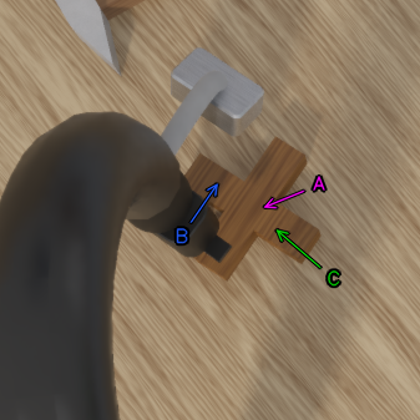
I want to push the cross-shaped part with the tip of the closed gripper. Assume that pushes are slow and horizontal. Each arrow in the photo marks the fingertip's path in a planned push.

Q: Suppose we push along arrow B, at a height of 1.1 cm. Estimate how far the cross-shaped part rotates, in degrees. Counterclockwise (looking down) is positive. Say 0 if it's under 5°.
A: -20
